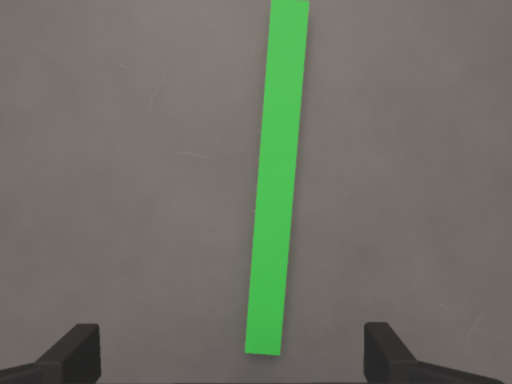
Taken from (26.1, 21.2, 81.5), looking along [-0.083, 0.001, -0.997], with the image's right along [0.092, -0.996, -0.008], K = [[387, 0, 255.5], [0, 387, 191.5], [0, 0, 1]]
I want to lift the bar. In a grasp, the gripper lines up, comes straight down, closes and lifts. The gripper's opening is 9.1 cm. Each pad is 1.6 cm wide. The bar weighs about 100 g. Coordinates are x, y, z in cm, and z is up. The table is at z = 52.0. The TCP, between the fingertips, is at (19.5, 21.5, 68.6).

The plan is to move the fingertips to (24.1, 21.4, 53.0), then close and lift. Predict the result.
It's held firmly, and lifts cleanly.
